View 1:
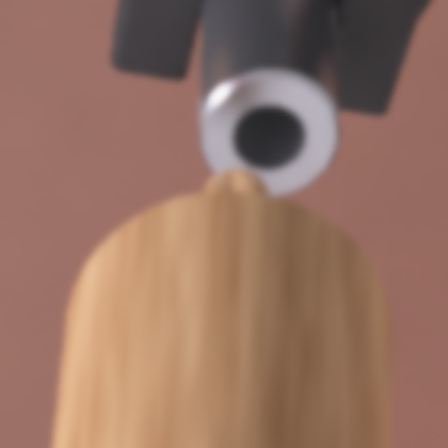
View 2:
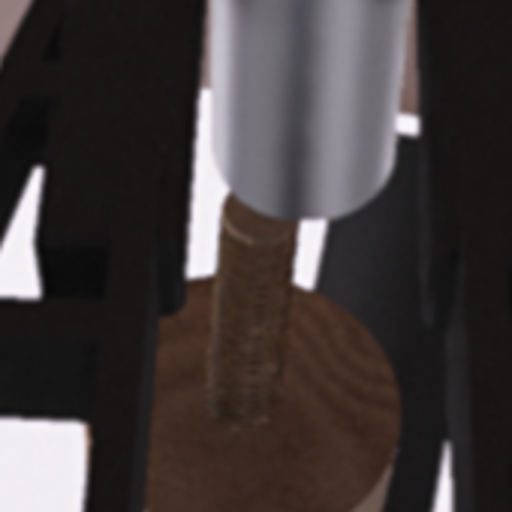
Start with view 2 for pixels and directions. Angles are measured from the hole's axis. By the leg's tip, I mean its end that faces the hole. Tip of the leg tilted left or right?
Right

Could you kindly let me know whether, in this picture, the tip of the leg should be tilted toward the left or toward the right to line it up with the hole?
The tip should be tilted toward the left.

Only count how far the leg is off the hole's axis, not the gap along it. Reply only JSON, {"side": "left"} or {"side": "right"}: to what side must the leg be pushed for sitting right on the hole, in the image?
{"side": "right"}

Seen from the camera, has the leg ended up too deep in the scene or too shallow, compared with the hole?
Too deep

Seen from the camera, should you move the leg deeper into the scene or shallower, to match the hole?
Shallower

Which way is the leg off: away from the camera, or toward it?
away

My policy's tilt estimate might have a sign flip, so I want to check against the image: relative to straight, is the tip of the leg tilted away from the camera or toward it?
The tip is tilted away from the camera.

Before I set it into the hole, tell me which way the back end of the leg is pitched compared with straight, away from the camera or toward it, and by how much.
Toward the camera by 7°

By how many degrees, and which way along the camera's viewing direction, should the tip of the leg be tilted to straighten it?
7° toward the camera
